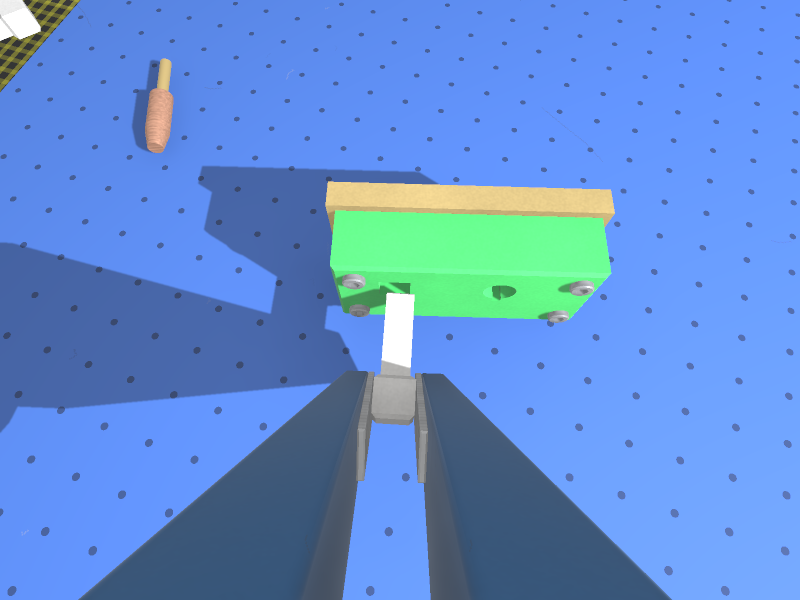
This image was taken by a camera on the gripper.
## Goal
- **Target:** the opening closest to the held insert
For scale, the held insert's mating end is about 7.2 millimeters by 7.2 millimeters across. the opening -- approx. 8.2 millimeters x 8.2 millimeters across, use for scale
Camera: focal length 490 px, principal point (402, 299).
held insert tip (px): (400, 298)
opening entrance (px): (394, 289)
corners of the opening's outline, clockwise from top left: (378, 282), (410, 283), (409, 295), (379, 294)
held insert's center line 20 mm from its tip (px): (395, 372)
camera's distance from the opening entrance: 12.9 cm
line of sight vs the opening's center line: 66 degrees
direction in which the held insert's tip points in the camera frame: [0.06, -0.92, 0.39]
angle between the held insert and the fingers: 56 degrees
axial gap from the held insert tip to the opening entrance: 2.0 mm
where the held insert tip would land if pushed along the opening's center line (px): (400, 291)

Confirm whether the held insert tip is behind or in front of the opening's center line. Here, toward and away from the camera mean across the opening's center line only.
behind

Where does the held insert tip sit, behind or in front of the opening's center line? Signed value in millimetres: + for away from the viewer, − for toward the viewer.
1.2

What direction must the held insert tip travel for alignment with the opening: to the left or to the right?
left

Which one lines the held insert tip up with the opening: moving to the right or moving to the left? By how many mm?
1.7 mm left

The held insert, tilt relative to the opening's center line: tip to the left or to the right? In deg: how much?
2 degrees right

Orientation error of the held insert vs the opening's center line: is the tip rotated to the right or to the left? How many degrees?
2 degrees right

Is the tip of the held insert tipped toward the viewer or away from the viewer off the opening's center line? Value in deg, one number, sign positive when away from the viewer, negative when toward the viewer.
0
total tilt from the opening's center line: 2 degrees
